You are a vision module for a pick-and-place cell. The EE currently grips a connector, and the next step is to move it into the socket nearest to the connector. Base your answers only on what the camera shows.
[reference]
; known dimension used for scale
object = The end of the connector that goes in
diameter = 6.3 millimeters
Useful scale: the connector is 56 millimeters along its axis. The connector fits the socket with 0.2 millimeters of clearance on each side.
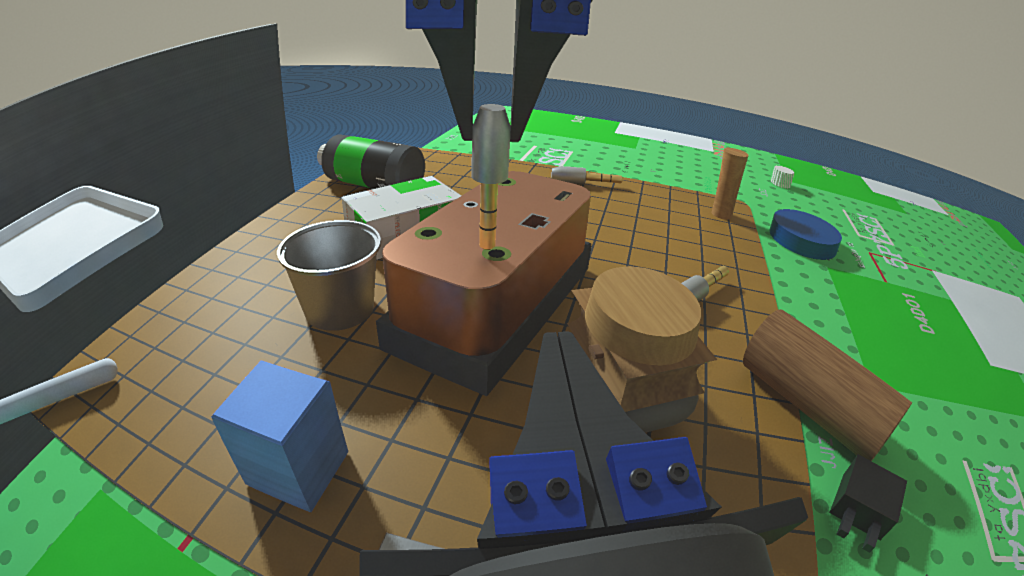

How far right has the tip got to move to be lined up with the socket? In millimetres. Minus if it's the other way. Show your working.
Tip at [487, 247], socket at [496, 253]
Gap along the axis ≈ 2.8 mm
Pushed straight in, it lands at [487, 253]
Its miss has a component of 9.5 px left
Scale that way ≈ 2.54 px/mm
Offset = 9.5 / 2.54 = 3.7 mm
So: 3.7

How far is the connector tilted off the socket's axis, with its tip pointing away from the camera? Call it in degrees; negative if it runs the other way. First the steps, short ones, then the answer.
If it were straight, the connector would be seen about 61° from end-on
It's seen about 58° from end-on
Its back end leans 61 - 58 = 3° towards the camera, so its tip points away from the camera
So: 3

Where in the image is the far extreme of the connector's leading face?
[487, 244]

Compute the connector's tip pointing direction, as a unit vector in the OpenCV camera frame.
[-0.05, 0.81, 0.59]

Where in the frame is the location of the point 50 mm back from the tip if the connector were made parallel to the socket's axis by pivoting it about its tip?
[490, 122]
